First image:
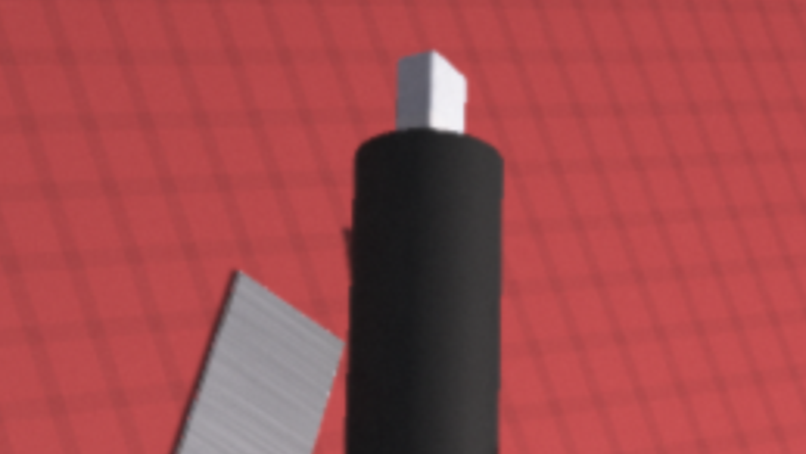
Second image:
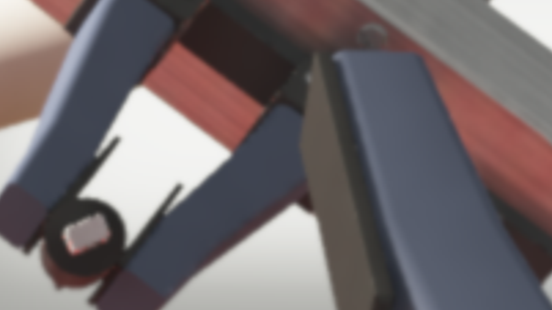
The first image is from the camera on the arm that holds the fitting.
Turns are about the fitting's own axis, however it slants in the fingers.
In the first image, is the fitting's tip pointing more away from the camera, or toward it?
Away

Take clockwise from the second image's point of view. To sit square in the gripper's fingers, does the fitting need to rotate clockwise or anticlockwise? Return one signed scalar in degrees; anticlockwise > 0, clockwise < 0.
29.0

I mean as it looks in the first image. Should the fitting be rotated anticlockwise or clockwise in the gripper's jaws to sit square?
Clockwise
